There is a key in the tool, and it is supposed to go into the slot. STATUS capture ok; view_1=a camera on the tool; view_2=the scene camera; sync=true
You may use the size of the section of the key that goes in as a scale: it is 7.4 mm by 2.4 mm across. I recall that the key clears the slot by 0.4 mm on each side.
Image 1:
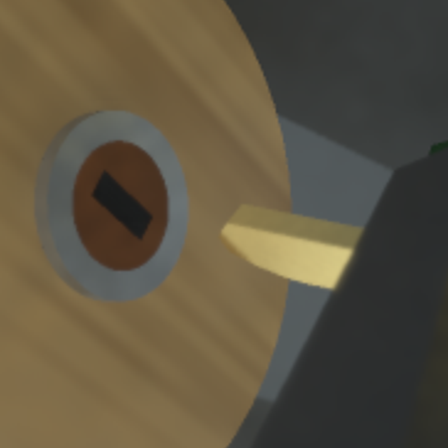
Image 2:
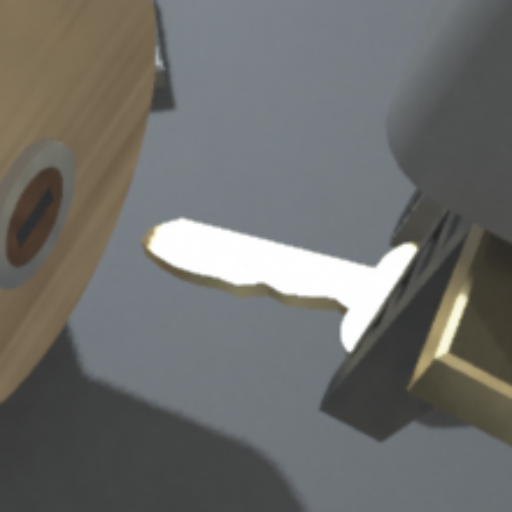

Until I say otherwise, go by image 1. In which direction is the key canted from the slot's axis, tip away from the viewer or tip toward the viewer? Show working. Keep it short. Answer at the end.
If it were straight, the key would be seen about 50° from end-on
It's seen about 43° from end-on
Its tail end leans 50 - 43 = 7° toward the viewer, so its tip points away from the viewer
Answer: away
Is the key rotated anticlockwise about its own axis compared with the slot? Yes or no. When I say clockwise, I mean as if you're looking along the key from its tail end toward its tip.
no
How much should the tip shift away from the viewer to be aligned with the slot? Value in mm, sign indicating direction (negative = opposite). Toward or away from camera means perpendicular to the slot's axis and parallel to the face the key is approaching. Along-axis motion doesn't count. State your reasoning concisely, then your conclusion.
Image 1: tip at [231, 235], slot at [122, 206]
Image 2: tip at [147, 241], slot at [34, 216]
Let g be the gap along the axis, d the offset away from image 1's camera, and s the offset downward in image 1
s ≈ 3.1 mm
In image 1 it looks 9.7 mm out along the axis: 0.71 g + 0.7 d - 0.01 s = 9.7
In image 2 it looks -2.3 mm across the axis (down is positive): 0.99 d + 0.14 s = -2.3
Solving: g = 16.4 mm, d = -2.8 mm
Answer: +2.8
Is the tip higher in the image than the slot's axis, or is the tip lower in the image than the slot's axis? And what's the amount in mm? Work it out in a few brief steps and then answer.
Tip at [231, 235], slot at [122, 206]
Gap along the axis ≈ 16.3 mm
Pushed straight in, it lands at [102, 237]
Its miss has a component of 30.7 px toward the bottom of the picture
Scale that way ≈ 9.88 px/mm
Offset = 30.7 / 9.88 = 3.1 mm
Answer: 3.1 mm lower
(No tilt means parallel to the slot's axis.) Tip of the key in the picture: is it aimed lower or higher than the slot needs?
higher
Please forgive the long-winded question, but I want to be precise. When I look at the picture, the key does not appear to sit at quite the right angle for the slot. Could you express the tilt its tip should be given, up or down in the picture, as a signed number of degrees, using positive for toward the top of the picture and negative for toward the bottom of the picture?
-9°
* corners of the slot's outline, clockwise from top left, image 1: [103, 169], [152, 216], [140, 241], [90, 195]
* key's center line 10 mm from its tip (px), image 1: [308, 252]
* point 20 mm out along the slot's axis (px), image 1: [280, 201]
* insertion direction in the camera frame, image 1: [-0.90, 0.00, 0.44]
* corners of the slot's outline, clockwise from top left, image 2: [49, 185], [53, 199], [19, 248], [15, 234]
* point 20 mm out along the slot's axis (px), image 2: [175, 274]
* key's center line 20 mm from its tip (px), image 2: [292, 280]
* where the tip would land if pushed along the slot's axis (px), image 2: [31, 194]
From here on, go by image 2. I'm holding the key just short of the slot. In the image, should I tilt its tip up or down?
Up
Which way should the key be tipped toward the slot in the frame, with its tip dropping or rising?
rising
